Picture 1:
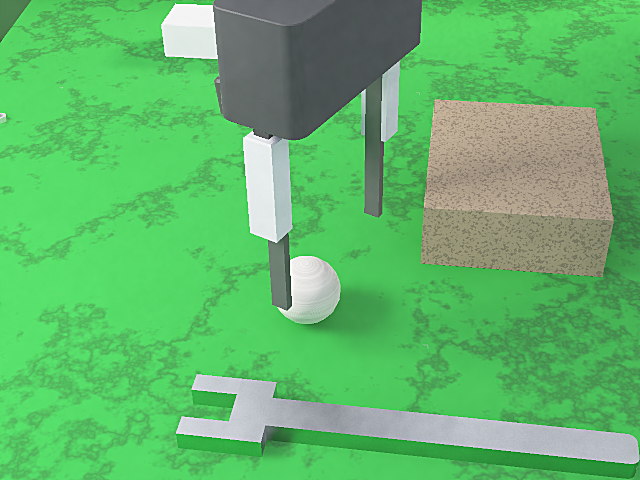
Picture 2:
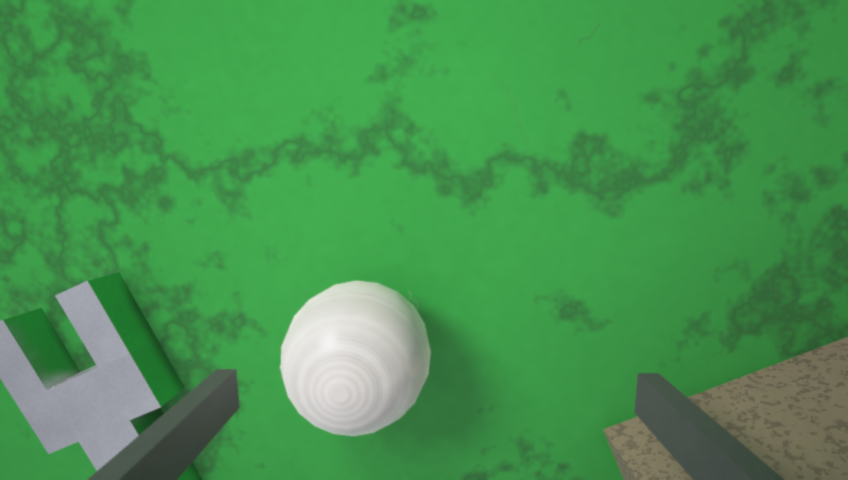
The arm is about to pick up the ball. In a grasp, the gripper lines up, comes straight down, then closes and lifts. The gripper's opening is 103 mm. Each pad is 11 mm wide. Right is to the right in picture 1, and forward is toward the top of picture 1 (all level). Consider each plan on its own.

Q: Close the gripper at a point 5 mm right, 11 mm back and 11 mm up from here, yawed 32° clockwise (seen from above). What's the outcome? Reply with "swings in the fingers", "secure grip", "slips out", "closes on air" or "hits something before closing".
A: closes on air

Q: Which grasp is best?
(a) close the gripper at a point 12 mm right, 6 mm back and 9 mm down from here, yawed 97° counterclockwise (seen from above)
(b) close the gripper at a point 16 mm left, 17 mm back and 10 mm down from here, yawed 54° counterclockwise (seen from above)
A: (b)

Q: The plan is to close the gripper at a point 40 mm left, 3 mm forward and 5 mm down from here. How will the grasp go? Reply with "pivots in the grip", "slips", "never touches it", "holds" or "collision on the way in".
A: never touches it

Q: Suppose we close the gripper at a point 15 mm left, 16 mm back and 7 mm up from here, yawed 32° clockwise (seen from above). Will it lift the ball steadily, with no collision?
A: No.

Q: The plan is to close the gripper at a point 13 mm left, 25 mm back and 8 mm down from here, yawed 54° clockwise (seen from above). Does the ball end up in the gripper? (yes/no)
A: yes

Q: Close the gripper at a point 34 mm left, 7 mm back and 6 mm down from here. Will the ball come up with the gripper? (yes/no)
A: no

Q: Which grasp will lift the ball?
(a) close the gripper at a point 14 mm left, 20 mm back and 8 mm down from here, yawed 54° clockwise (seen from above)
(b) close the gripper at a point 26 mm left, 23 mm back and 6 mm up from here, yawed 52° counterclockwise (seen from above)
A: (a)
